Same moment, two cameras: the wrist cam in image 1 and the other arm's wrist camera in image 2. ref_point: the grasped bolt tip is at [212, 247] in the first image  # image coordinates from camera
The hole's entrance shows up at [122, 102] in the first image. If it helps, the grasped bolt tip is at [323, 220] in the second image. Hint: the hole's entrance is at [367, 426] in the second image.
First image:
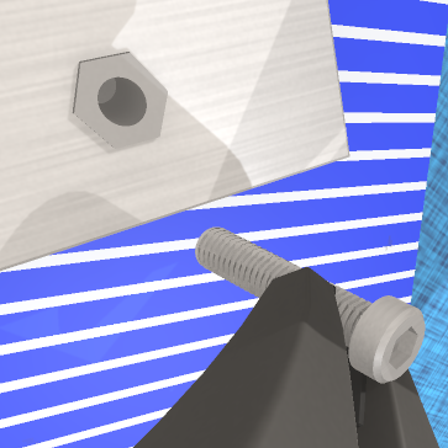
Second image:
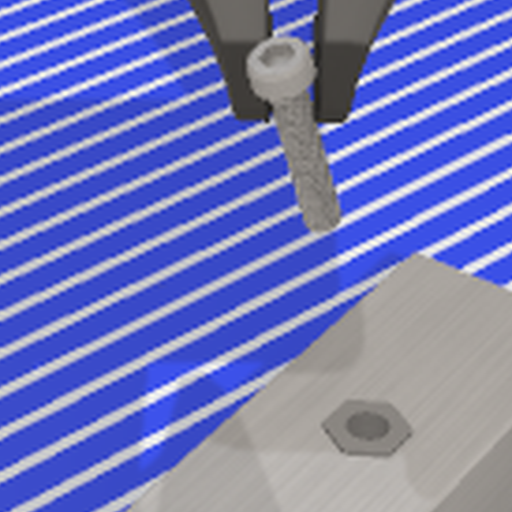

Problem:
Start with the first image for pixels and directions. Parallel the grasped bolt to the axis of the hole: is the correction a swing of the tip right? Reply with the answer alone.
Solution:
Yes

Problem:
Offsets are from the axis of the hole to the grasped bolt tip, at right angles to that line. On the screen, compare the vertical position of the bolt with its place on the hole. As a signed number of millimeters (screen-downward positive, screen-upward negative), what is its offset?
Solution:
+12 mm

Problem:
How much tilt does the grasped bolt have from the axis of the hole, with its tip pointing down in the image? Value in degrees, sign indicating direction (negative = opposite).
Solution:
-6

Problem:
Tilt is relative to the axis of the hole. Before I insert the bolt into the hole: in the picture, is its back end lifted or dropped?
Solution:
Dropped
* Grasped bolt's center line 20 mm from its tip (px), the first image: [322, 305]
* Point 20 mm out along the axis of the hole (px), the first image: [161, 129]
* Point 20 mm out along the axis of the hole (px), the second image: [378, 326]
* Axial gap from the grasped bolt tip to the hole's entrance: 3.4 cm
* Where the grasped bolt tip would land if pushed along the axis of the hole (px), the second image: [311, 393]
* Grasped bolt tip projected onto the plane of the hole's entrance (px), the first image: [141, 178]

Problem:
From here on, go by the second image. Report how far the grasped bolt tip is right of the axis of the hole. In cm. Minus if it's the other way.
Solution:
-1.0

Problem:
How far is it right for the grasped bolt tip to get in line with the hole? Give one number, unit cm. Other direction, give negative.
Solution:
1.0
